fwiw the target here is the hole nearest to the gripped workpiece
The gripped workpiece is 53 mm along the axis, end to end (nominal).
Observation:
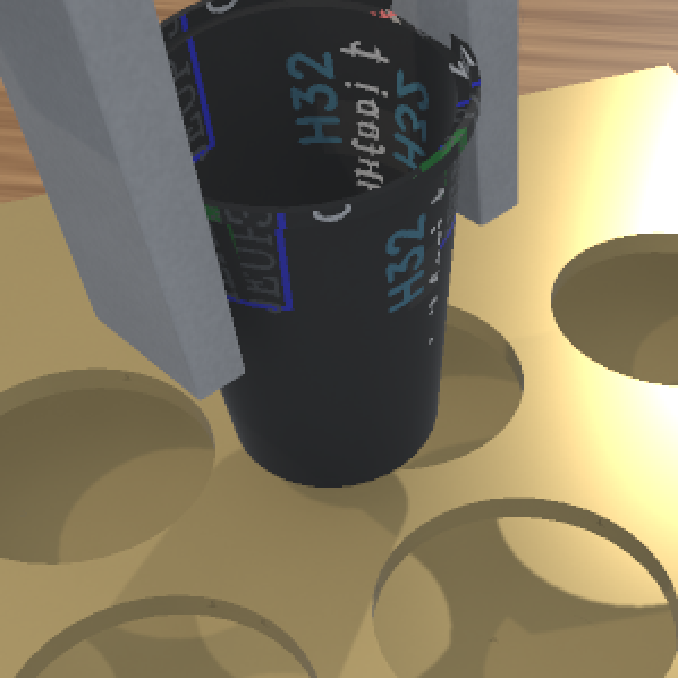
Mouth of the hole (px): [392, 377]
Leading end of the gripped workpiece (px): [335, 406]
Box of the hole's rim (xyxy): [261, 297, 523, 470]
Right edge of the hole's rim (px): [522, 373]
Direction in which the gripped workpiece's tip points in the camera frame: [0.04, 0.55, 0.84]
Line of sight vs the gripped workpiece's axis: 41°
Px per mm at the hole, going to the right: 6.4
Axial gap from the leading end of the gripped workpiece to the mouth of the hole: 7.1 mm
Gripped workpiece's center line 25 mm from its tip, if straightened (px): [326, 261]
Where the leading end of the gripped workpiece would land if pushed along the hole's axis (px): [337, 442]
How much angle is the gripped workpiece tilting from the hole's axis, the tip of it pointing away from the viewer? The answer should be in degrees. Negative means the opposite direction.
7
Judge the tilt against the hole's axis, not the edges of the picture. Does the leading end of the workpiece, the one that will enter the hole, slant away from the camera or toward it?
away
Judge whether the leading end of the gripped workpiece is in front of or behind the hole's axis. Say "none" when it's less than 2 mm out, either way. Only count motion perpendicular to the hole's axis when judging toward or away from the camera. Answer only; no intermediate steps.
In front
